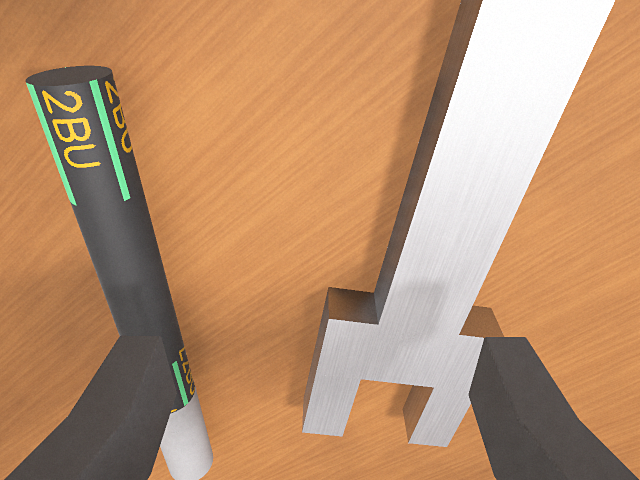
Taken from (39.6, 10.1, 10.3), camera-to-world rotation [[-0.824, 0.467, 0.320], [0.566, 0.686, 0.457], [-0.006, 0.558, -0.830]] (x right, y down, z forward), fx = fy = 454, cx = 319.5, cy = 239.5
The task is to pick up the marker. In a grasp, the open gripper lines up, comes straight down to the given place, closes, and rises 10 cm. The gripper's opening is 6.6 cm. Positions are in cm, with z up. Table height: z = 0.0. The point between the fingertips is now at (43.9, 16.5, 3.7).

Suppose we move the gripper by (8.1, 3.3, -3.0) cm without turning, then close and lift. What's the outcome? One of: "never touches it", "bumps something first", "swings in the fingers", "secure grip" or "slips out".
secure grip

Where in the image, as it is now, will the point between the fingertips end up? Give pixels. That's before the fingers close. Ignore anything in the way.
(187, 437)

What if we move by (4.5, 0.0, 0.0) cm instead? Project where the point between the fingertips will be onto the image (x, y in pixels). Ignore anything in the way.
(171, 436)
